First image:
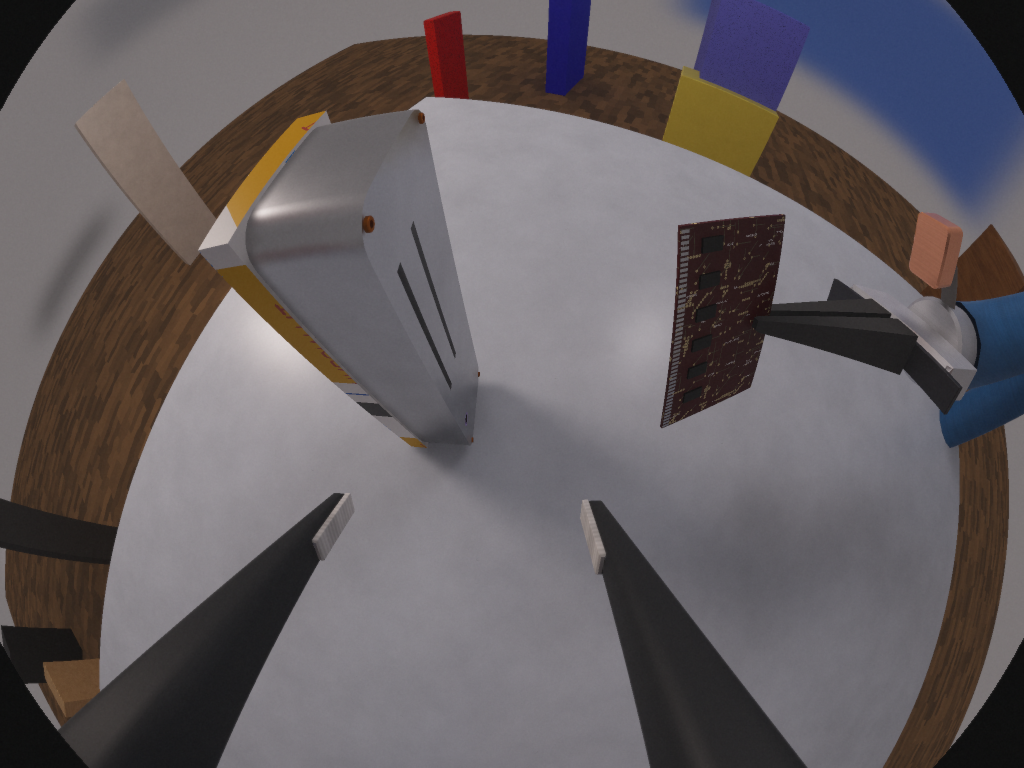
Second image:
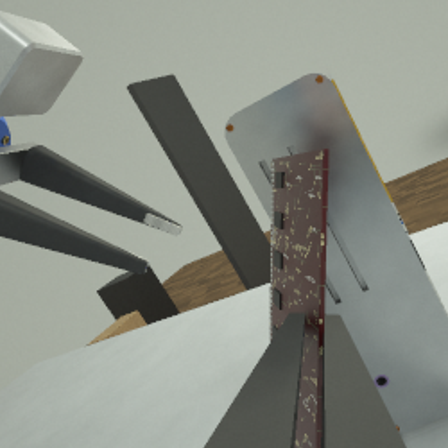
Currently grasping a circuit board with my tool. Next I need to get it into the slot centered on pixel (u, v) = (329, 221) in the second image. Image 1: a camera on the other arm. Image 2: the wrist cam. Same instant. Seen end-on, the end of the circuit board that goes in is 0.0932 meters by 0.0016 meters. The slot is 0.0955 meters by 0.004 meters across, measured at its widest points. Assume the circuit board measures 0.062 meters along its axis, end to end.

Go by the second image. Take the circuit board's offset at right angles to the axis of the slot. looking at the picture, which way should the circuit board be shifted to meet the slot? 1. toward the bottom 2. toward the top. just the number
1
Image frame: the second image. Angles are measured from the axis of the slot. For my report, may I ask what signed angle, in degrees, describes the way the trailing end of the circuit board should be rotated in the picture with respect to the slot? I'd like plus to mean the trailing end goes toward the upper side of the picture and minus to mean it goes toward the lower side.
-9.5°
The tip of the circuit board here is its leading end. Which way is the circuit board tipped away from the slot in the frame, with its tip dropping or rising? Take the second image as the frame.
dropping
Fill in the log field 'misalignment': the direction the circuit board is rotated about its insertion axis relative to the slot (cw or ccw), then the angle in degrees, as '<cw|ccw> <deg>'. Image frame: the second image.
cw 30.2
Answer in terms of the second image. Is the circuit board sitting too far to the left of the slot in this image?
Yes
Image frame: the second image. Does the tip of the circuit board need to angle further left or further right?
Further right
